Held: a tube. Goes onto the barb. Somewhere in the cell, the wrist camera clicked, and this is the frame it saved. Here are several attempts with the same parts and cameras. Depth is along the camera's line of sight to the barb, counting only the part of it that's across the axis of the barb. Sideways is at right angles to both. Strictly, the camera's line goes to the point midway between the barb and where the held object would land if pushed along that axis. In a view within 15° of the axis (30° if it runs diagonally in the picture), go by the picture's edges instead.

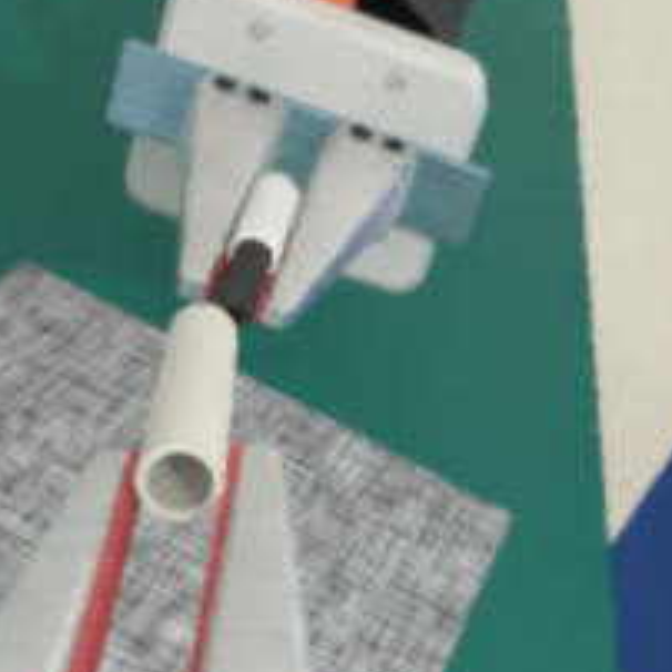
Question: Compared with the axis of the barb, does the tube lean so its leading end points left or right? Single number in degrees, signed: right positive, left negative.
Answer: -4

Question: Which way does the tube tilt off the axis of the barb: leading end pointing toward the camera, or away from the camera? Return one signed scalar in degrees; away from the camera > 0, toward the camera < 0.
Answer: 5
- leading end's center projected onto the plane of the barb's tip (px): [209, 319]
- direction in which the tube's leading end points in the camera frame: [-0.14, -0.41, 0.90]
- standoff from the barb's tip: 6.3 mm

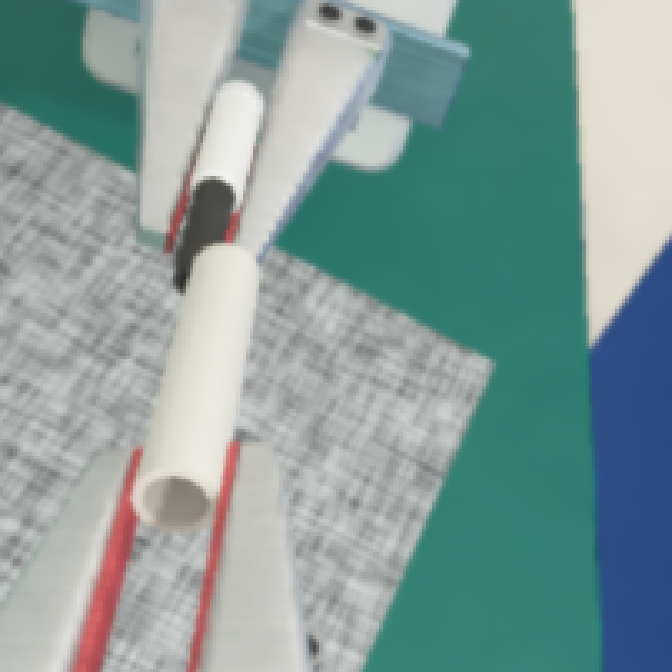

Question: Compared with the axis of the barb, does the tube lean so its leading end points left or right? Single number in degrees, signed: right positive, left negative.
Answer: 0

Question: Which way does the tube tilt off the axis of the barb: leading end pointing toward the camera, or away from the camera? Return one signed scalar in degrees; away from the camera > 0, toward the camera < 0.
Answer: 0
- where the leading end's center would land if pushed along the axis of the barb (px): [229, 262]
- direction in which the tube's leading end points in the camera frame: [-0.04, -0.62, 0.79]
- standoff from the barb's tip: 3.1 mm

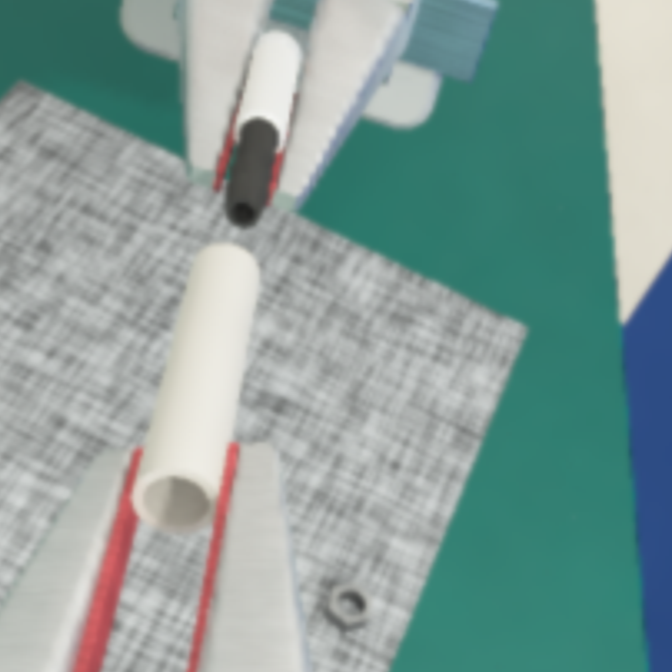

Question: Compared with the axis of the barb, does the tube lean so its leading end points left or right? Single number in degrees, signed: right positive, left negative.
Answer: 0

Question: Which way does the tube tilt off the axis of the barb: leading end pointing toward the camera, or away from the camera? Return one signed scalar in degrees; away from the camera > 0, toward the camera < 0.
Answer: 0
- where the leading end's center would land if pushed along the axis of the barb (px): [237, 219]
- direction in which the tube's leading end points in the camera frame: [-0.04, -0.61, 0.79]
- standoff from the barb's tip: 16.3 mm

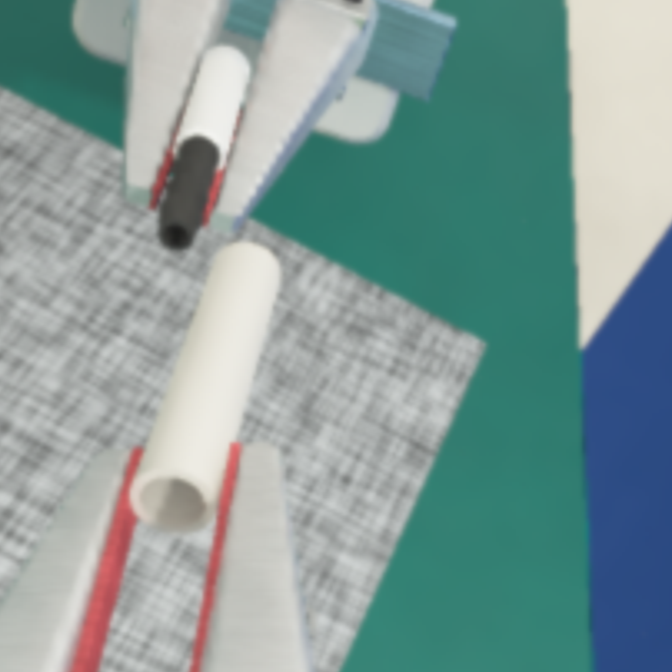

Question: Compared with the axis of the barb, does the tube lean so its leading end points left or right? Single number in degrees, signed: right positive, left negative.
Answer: 3

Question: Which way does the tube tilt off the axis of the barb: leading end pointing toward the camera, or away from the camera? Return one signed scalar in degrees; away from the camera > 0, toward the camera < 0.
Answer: -2
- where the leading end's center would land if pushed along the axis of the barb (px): [254, 235]
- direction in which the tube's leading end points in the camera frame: [0.03, -0.62, 0.78]
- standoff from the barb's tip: 10.7 mm

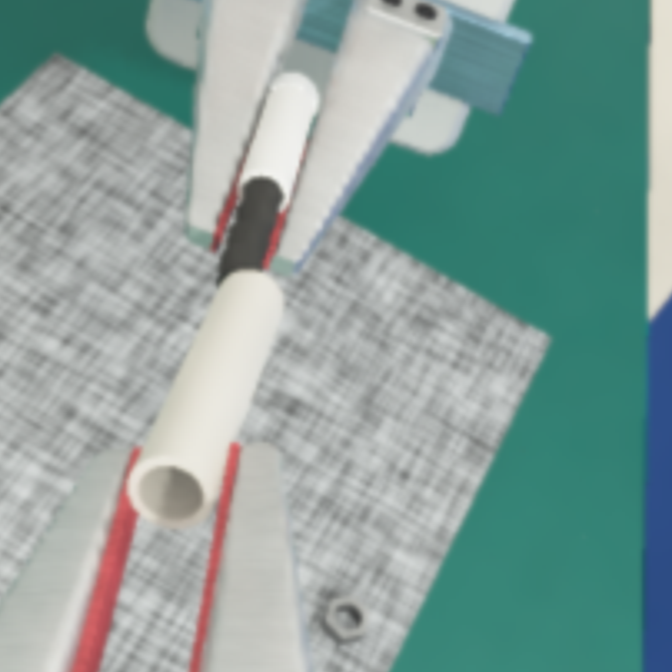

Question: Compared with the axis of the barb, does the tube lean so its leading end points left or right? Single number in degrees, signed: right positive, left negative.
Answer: 3

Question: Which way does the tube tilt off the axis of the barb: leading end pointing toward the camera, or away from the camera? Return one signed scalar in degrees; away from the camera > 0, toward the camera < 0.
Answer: 8
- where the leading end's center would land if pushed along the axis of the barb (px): [256, 281]
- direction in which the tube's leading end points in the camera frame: [0.03, -0.52, 0.85]
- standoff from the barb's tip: 5.1 mm

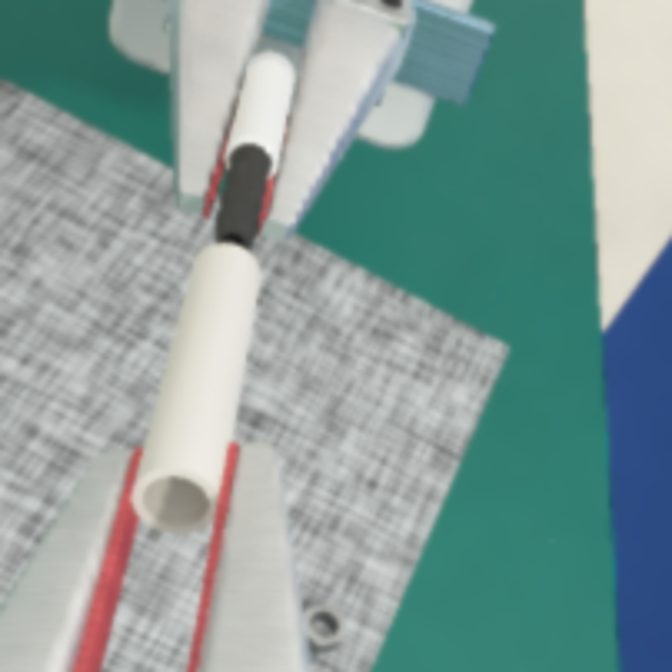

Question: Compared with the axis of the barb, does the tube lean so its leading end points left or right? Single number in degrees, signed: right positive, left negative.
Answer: 0

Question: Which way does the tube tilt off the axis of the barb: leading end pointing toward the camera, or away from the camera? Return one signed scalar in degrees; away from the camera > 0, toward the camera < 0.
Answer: 0
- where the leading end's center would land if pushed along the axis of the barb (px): [233, 243]
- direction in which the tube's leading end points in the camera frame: [-0.04, -0.62, 0.79]
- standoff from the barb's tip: 8.6 mm

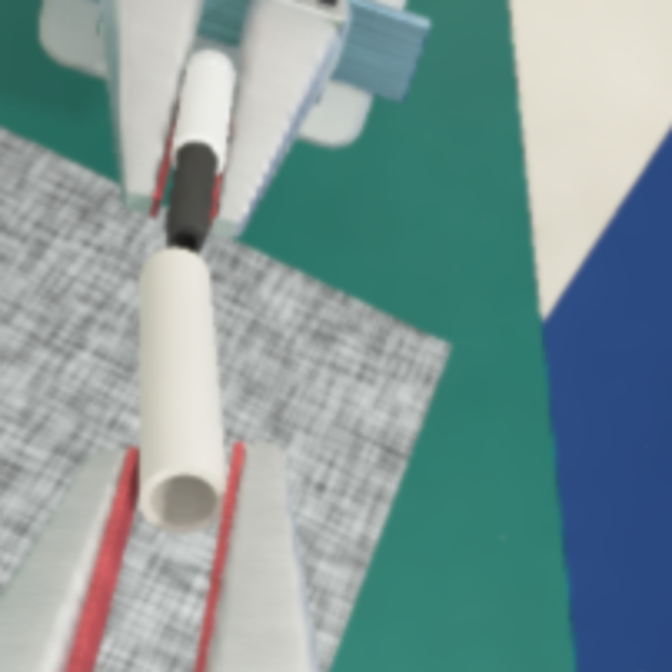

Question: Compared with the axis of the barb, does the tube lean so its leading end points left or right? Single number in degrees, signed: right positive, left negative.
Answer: -5

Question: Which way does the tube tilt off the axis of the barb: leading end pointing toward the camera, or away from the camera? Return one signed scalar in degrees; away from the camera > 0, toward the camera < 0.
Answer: 2
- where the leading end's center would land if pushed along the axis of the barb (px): [179, 252]
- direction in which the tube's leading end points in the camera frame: [-0.20, -0.60, 0.78]
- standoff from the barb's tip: 7.7 mm

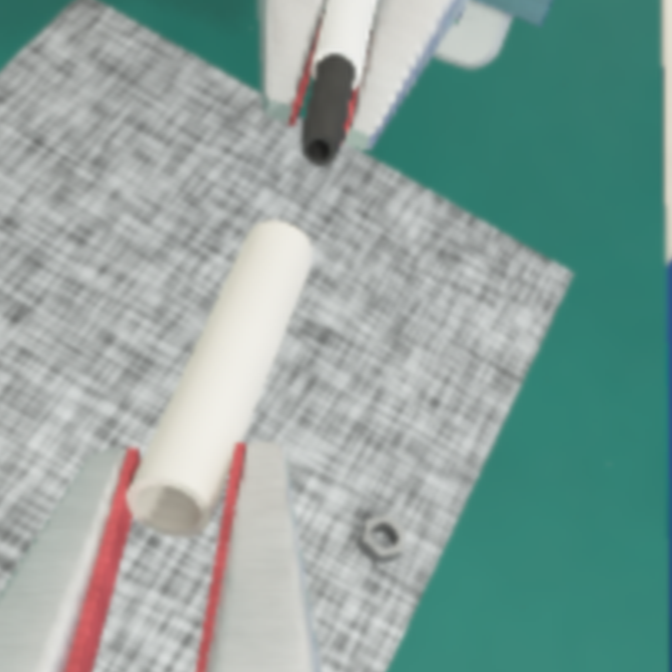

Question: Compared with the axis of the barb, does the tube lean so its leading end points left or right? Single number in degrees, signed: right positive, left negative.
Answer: 6

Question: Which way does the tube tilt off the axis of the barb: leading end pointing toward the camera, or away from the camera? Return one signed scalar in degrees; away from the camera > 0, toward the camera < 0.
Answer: -5
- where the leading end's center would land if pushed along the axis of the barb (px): [300, 163]
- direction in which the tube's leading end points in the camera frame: [0.14, -0.68, 0.72]
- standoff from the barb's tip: 25.5 mm
